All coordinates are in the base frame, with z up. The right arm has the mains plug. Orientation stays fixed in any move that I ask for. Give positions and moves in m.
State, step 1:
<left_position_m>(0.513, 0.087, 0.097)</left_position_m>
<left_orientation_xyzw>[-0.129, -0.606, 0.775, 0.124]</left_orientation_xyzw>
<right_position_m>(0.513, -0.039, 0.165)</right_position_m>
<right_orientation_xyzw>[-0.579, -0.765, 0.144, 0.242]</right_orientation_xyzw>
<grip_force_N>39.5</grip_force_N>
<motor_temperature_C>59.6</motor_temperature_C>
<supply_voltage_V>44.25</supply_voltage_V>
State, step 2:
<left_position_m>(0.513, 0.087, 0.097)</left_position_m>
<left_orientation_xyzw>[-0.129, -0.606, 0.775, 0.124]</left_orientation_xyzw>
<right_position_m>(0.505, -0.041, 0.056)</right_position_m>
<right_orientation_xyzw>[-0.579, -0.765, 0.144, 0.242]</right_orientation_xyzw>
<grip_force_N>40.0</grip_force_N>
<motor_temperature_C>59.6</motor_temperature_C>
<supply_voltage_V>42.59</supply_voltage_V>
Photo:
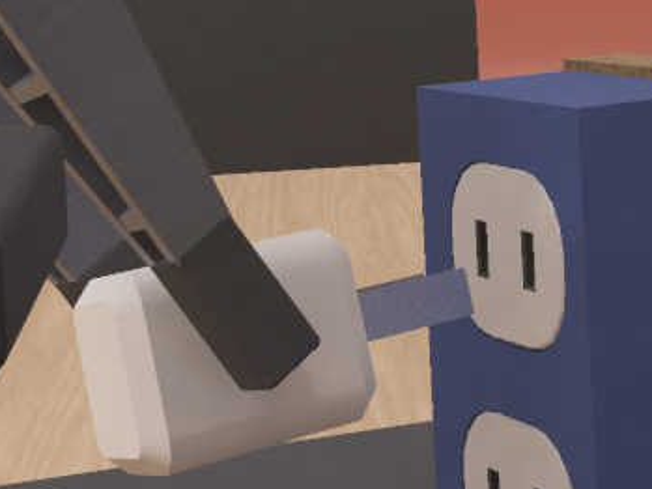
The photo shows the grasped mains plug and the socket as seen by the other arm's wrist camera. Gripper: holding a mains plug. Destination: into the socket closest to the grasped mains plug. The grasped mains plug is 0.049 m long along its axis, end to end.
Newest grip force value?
40.0 N
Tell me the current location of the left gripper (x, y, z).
(0.513, 0.087, 0.097)
